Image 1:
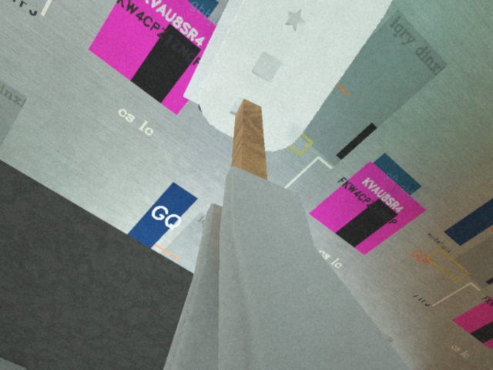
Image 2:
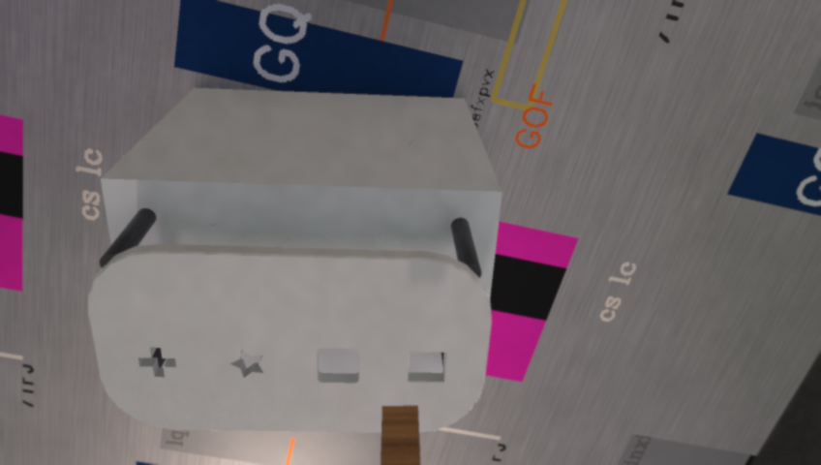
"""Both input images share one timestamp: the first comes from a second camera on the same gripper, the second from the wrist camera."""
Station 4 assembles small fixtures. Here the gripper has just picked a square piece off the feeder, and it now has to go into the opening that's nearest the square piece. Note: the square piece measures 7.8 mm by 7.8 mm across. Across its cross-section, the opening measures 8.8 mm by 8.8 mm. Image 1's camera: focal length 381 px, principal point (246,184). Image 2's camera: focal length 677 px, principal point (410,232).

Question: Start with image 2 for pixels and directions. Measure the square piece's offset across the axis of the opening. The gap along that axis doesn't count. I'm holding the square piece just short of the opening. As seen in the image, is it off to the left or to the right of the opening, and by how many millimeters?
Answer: To the left, 6.8 mm
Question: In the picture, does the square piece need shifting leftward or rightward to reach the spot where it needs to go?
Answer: It needs shifting rightward.
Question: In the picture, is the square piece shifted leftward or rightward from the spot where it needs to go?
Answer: It's shifted leftward.
